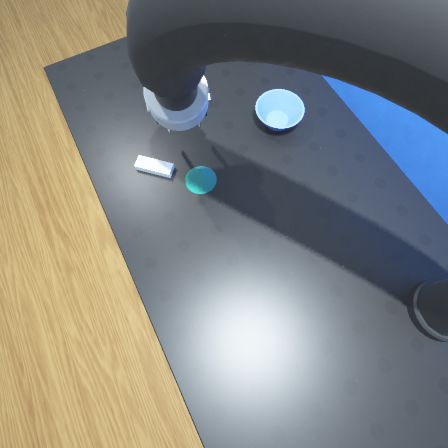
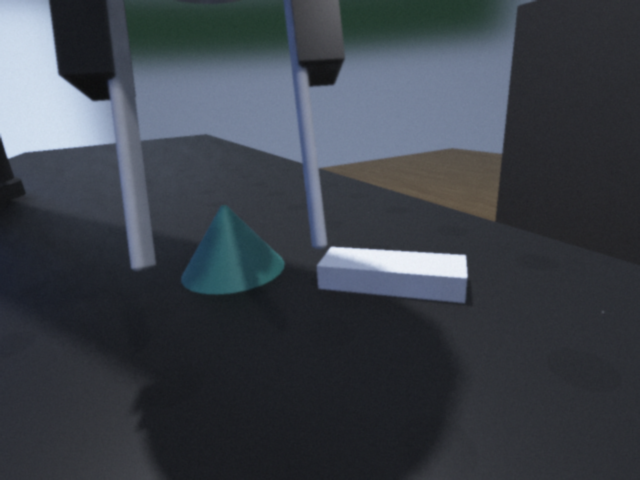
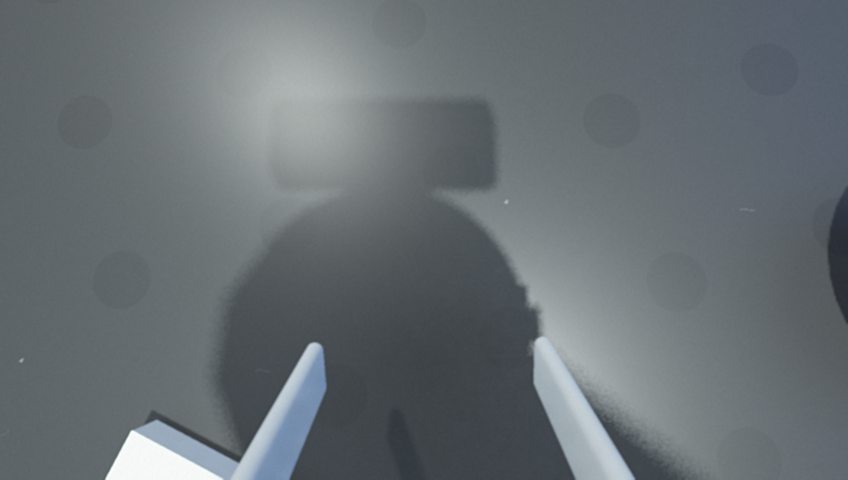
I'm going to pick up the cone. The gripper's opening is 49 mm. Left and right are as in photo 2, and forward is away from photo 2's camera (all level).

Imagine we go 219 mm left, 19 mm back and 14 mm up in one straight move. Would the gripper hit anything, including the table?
No
